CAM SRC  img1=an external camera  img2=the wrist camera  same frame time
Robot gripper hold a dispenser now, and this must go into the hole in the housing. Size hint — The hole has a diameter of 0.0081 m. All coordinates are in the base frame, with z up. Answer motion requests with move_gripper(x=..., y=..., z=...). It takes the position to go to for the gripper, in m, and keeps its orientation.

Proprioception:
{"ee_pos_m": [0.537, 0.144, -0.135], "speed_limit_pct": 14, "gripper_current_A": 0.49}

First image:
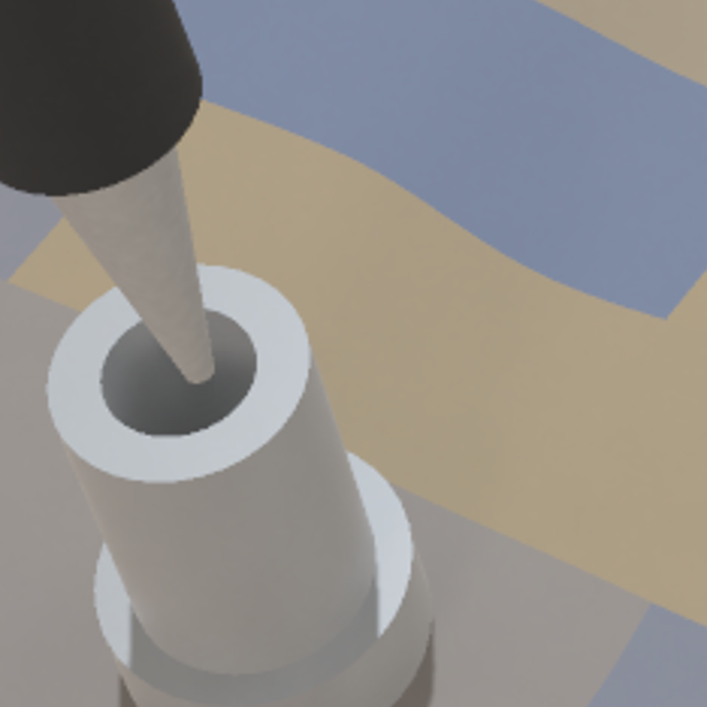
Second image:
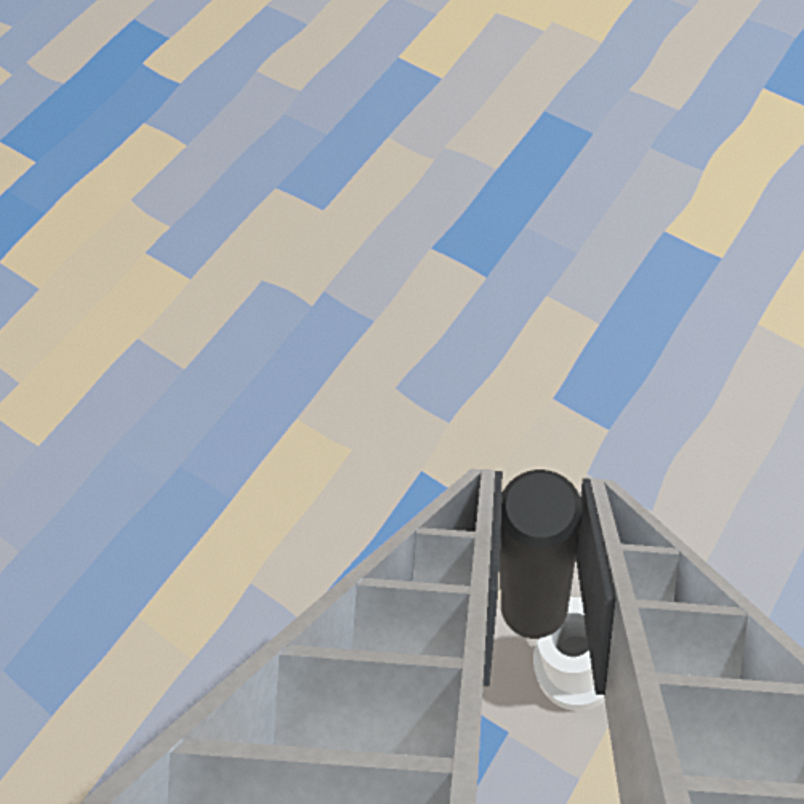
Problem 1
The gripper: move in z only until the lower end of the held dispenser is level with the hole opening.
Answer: move_gripper(x=0.537, y=0.144, z=-0.145)
